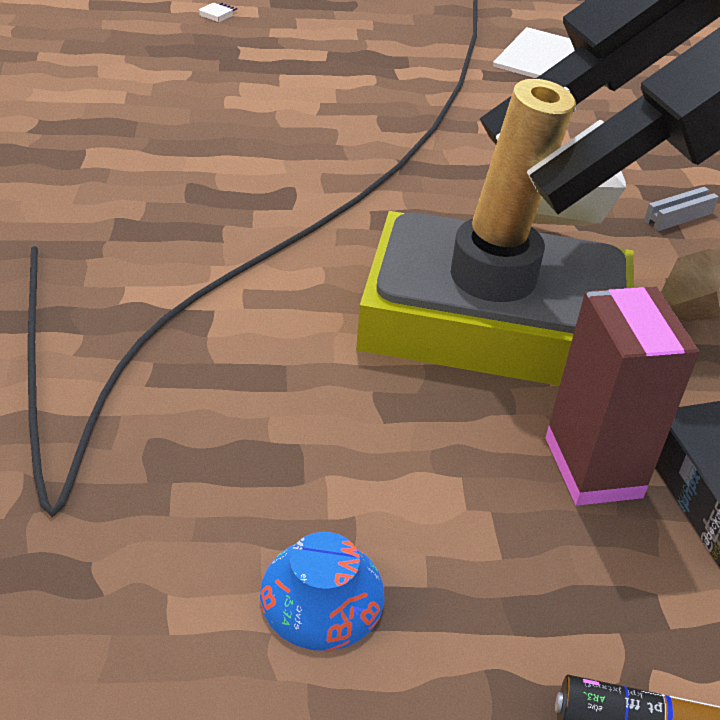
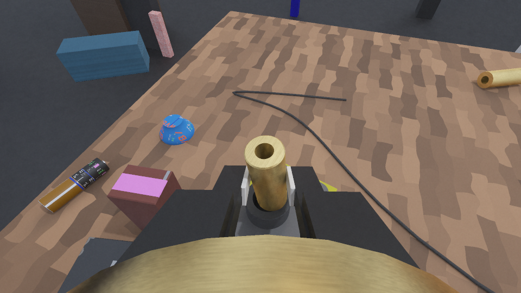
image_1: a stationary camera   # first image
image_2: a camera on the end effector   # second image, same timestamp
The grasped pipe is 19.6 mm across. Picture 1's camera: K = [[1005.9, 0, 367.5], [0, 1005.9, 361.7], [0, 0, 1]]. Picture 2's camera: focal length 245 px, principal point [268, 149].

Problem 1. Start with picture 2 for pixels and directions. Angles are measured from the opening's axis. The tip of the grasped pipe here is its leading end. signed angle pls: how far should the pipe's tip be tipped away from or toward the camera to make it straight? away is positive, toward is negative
-5°

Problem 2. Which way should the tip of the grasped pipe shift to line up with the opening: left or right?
left

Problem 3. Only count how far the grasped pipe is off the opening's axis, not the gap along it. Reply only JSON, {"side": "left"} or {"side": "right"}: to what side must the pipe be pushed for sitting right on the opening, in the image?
{"side": "left"}
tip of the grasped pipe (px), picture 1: [499, 228]
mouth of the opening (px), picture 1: [500, 239]
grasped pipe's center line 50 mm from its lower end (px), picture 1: [543, 100]
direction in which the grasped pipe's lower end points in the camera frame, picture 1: [-0.18, 0.70, 0.69]
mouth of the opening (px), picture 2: [267, 197]
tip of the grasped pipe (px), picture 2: [271, 196]
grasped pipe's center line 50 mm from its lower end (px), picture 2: [264, 153]
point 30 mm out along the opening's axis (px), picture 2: [268, 171]
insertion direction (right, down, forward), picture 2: [-0.01, 0.64, 0.77]
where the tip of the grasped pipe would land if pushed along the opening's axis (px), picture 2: [271, 198]
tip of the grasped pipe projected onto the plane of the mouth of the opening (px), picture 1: [498, 235]

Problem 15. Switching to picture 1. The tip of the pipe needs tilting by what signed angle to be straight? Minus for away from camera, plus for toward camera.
+2°

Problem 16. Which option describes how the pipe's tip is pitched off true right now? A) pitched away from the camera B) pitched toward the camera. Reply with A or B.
A

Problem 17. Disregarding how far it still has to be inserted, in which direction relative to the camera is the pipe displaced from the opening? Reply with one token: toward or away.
away

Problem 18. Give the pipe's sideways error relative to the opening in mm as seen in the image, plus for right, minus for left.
-0.9 mm
